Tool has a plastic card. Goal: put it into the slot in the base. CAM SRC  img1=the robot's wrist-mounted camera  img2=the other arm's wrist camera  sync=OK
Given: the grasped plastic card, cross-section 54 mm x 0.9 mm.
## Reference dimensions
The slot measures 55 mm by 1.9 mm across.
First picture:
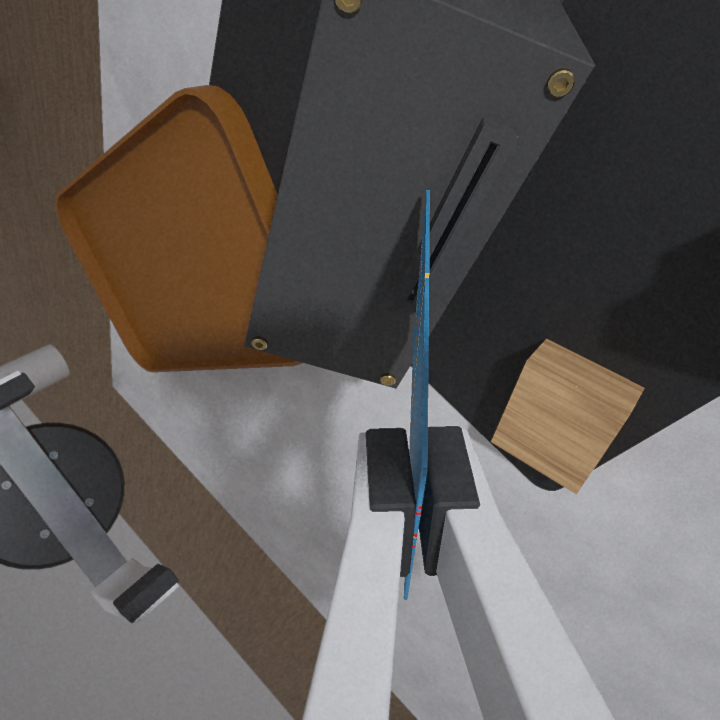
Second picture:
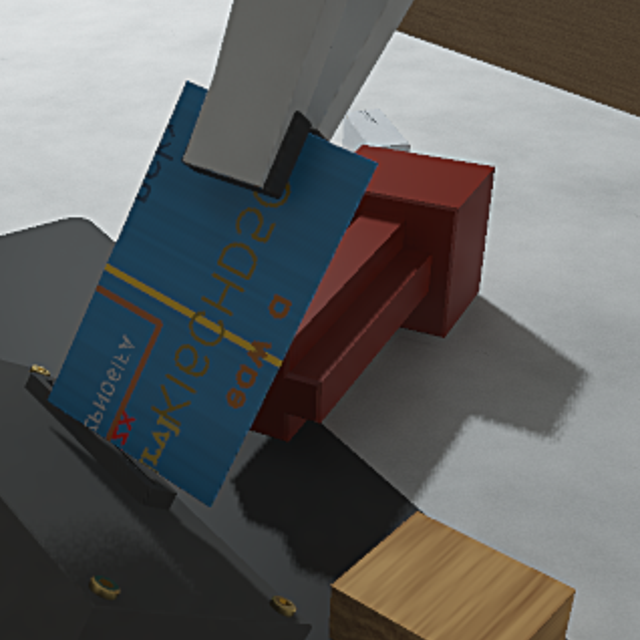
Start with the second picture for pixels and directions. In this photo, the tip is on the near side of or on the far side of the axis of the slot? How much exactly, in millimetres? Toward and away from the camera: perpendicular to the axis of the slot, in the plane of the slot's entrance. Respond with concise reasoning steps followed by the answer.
The second picture: tip at [125, 451], slot at [99, 428]
The first picture: tip at [420, 272], slot at [446, 234]
Let g be the gap along the axis, d the offset away from the second picture's camera, and s the offset to the right in the second picture
s ≈ 8.3 mm
In the second picture it looks -2.3 mm out along the axis: 0.96 g + 0.28 d = -2.3
In the first picture it looks -8.0 mm across the axis (right is positive): 0.92 d + 0.38 s = -8.0
Solving: g = 1.1 mm, d = -12.1 mm
=> 12.1 mm to the near side

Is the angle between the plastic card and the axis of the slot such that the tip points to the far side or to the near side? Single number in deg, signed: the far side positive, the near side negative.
-1

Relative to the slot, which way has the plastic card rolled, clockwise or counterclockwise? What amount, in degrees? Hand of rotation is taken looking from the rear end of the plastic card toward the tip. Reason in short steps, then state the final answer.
Across its tip, its midline runs from [51, 403] to [205, 504]
Matched to the slot, that would run from [74, 406] to [184, 503]
So it's rolled about 19° counterclockwise
=> 19° counterclockwise
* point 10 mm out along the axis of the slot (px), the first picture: [447, 255]
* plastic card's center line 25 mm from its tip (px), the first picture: [419, 328]
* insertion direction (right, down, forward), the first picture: [0.09, -0.74, 0.67]
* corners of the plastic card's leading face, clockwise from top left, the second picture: [50, 403], [53, 403], [206, 504], [204, 504]
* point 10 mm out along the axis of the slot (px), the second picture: [116, 394]
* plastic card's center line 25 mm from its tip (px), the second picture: [167, 360]
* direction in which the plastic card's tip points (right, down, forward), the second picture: [-0.41, 0.88, 0.24]
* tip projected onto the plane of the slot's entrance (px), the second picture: [123, 455]
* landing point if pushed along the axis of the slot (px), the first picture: [420, 270]
